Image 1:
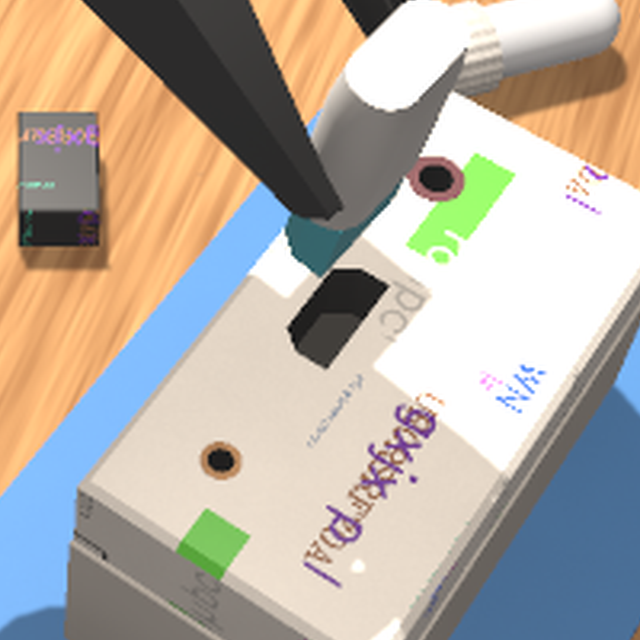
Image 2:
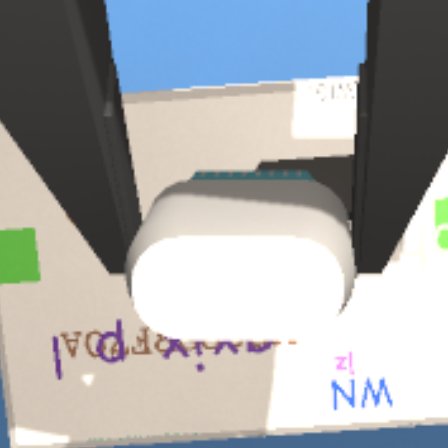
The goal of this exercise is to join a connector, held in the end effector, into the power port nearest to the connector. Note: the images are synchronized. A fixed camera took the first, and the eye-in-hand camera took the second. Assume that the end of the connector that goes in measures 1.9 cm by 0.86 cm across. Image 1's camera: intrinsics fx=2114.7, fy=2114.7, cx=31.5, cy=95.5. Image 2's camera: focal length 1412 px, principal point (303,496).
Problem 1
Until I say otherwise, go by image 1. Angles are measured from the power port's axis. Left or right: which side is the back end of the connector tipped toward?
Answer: Right
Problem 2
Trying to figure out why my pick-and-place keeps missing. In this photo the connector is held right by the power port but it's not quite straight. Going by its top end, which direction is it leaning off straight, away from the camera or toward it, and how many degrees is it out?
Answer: Toward the camera, 2°
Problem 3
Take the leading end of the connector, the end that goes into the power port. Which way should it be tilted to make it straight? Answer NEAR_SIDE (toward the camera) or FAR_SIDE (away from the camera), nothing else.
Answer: NEAR_SIDE
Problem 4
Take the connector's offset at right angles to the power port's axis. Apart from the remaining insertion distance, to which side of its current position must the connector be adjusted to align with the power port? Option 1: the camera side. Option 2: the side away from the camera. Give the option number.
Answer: 2
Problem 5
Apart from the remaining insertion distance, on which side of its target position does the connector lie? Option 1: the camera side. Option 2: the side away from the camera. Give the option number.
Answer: 1
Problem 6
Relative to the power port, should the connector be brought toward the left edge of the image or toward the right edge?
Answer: It should be brought toward the right edge.
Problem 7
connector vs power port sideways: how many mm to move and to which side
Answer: 2.9 mm, right
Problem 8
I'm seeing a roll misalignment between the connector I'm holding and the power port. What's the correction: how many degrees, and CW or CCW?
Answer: 4° CCW
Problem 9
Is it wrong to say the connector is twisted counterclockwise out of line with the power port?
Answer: Yes
